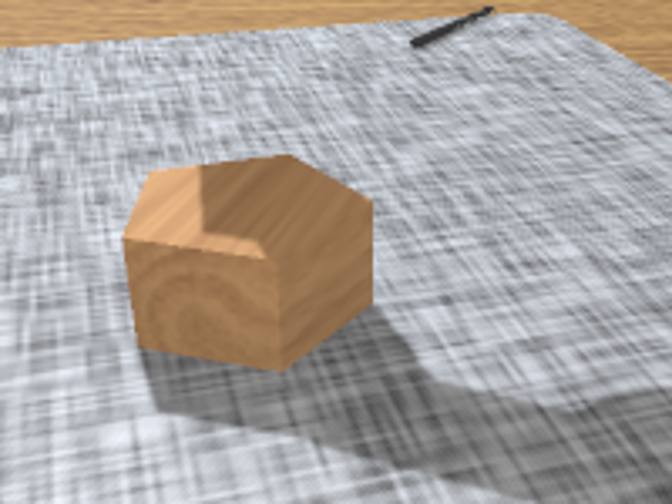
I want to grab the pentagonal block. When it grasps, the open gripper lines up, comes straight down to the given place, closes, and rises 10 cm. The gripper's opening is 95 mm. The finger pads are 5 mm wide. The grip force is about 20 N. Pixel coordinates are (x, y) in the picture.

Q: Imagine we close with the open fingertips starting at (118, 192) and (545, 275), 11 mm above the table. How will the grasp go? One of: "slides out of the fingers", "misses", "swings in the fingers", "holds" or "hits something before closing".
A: slides out of the fingers
